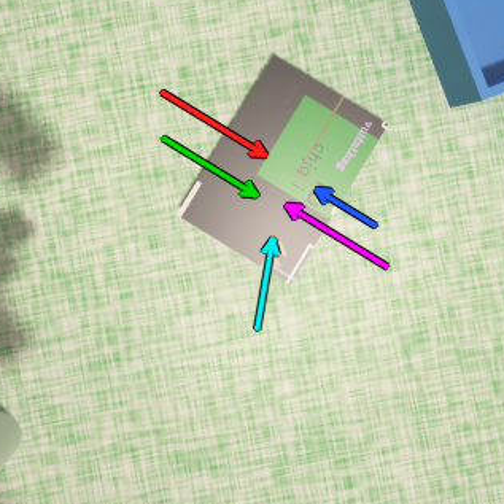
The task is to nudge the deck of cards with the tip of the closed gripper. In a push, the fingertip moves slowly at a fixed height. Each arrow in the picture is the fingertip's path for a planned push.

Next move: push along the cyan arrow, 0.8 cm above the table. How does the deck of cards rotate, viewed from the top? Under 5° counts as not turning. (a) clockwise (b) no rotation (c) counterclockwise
b
